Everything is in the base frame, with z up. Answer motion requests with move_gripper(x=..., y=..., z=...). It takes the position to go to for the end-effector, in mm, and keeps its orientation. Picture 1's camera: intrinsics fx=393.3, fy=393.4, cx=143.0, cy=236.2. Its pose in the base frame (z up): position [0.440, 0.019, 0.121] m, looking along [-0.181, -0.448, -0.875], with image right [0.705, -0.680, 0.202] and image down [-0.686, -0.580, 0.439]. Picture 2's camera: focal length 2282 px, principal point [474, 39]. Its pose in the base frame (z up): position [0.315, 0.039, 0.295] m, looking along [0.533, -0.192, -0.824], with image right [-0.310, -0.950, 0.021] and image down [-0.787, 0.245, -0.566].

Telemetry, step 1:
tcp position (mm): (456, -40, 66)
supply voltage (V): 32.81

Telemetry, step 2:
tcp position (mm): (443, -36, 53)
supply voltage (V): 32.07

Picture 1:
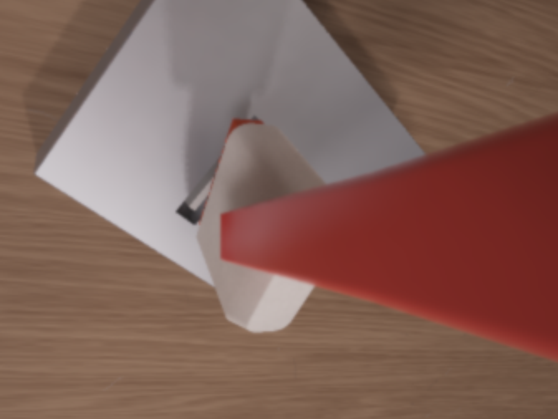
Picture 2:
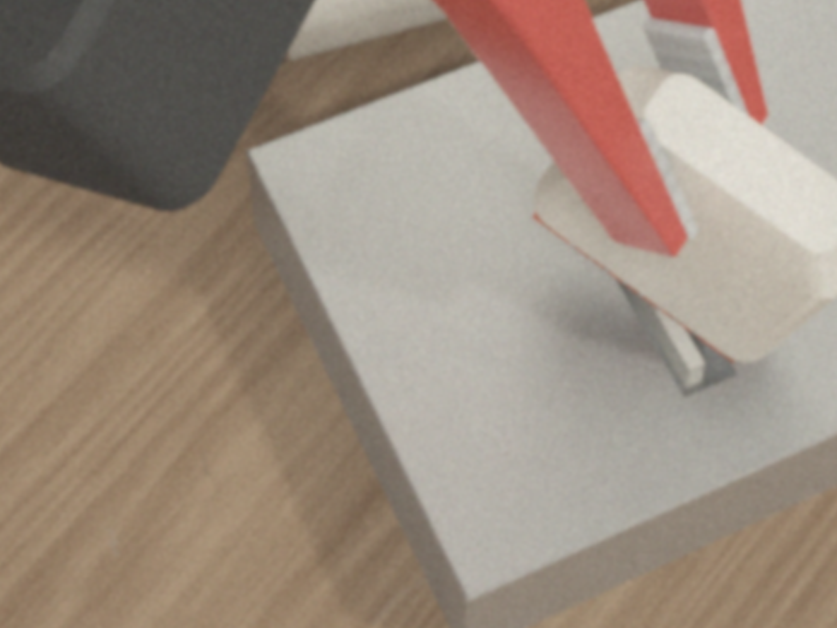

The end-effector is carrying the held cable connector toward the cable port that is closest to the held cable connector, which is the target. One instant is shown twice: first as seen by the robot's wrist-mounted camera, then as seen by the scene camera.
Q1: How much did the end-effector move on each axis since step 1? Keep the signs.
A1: (-13, 4, -13)
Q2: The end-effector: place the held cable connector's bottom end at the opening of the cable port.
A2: move_gripper(x=443, y=-38, z=47)
